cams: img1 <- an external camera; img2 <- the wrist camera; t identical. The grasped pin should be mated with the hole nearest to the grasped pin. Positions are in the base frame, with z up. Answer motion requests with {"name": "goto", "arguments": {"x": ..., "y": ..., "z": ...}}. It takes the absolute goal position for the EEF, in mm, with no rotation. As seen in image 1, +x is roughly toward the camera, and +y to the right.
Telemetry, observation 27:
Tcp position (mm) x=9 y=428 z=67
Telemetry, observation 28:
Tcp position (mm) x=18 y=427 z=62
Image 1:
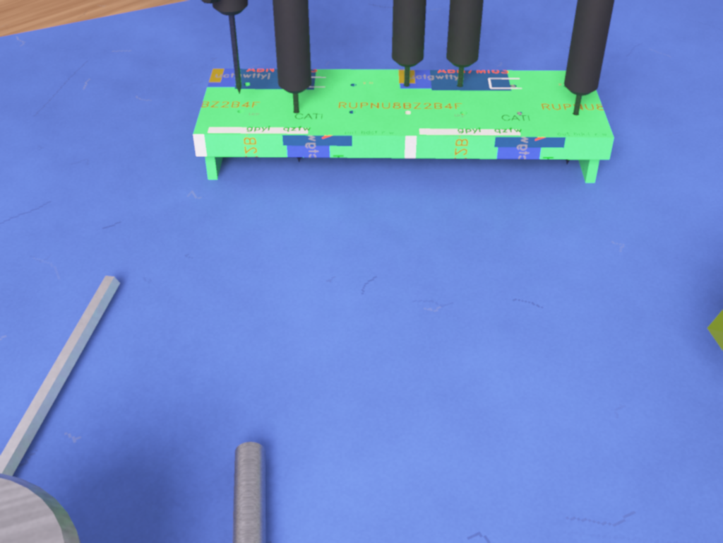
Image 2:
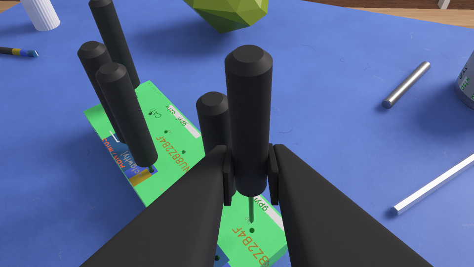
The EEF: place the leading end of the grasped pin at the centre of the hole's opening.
{"name": "goto", "arguments": {"x": 18, "y": 427, "z": 56}}
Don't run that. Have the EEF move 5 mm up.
{"name": "goto", "arguments": {"x": 18, "y": 427, "z": 67}}
